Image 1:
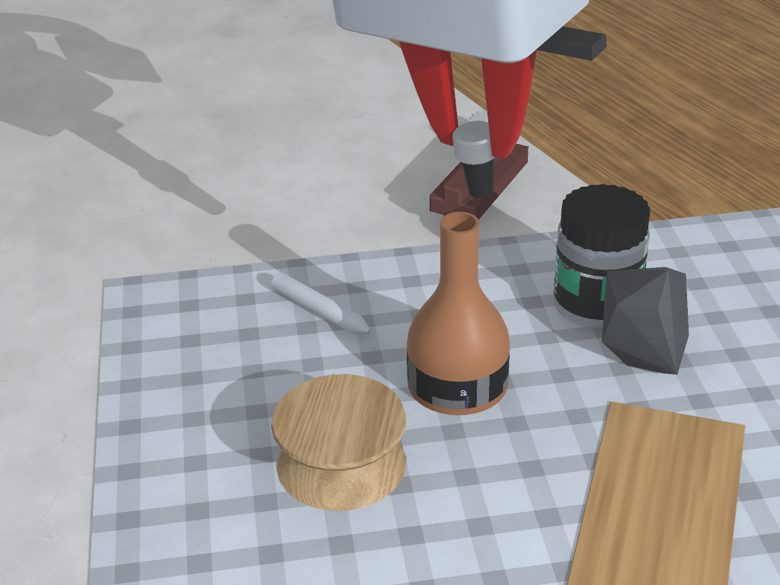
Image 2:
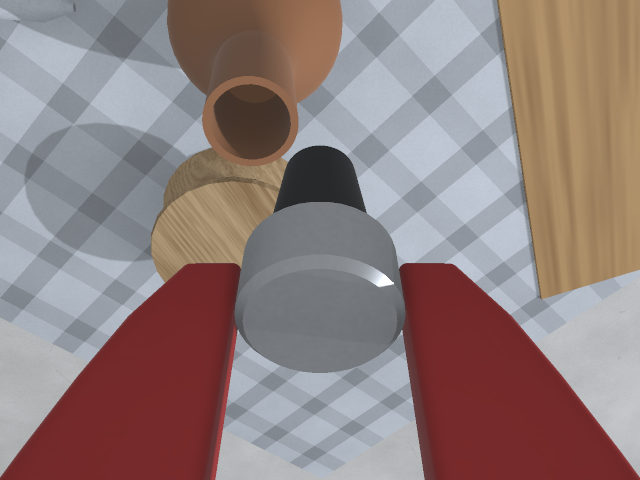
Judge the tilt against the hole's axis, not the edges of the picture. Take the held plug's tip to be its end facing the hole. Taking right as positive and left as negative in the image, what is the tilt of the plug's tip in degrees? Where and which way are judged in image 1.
6°

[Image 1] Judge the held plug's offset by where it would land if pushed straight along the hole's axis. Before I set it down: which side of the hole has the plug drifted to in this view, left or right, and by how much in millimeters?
Right, 9.0 millimeters

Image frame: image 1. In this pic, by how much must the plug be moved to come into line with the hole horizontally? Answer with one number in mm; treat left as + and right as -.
+9.0 mm

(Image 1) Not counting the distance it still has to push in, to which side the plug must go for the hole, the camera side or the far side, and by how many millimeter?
To the far side, 5.9 mm.

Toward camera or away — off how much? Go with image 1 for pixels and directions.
5.9 mm toward the camera.
